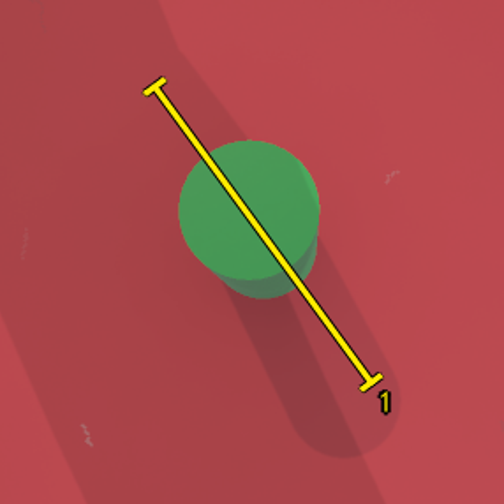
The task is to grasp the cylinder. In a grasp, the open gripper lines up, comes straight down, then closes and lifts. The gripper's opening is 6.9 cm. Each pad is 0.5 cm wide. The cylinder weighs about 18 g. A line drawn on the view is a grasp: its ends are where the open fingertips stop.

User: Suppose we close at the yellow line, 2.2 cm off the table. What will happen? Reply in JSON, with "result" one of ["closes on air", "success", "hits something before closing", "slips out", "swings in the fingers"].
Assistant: {"result": "success"}
